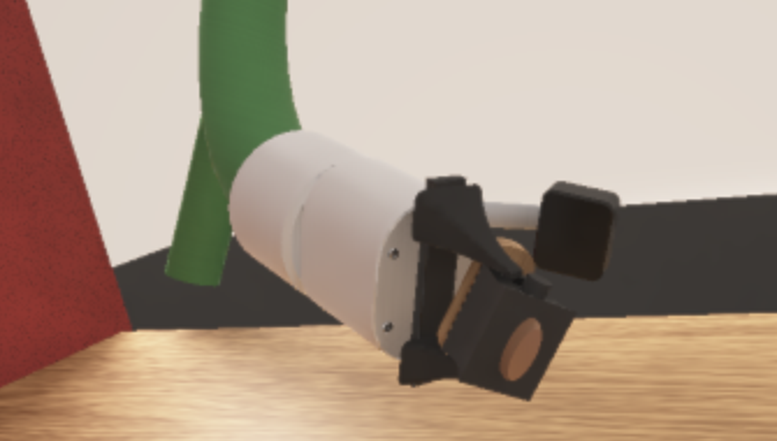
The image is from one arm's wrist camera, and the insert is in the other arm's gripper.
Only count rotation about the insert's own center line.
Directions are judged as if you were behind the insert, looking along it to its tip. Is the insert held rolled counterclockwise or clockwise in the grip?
Counterclockwise
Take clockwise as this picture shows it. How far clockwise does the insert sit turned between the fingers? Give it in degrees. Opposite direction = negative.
+20
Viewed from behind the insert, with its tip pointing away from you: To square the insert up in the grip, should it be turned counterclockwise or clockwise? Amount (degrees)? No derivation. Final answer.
20° clockwise
